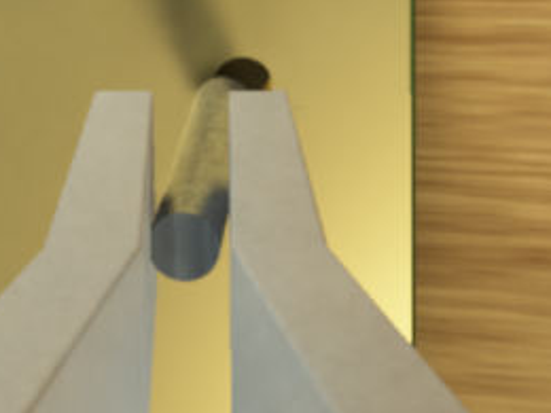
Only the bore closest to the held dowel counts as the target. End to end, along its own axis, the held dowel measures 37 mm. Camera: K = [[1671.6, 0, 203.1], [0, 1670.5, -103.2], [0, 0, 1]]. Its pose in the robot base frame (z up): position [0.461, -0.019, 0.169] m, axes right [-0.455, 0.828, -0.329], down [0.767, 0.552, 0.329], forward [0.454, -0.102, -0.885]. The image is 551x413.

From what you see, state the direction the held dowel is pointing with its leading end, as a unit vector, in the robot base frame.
[0.26, -0.12, -0.96]
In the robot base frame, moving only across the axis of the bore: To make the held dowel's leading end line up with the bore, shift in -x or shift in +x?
-x
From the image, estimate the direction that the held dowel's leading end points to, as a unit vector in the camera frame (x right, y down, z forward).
[0.10, -0.18, 0.98]
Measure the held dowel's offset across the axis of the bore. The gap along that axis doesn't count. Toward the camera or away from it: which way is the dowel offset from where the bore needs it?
Away
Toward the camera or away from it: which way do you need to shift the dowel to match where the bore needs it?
Toward
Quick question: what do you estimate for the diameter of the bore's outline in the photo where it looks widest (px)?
59
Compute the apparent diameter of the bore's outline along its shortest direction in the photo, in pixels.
53
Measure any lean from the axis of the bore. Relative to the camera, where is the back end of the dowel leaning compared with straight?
Toward the camera
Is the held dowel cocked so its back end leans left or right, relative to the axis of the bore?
Left
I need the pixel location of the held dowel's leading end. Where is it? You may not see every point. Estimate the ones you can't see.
(222, 105)
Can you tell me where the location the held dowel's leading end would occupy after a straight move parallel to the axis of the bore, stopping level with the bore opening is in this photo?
(222, 96)
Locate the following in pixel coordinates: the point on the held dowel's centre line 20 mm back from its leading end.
(204, 172)
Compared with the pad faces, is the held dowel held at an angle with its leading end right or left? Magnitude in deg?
5° right
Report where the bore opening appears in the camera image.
(242, 84)
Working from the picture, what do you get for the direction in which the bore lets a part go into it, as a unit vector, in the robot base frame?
[0.17, -0.27, -0.95]
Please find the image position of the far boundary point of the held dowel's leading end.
(223, 132)
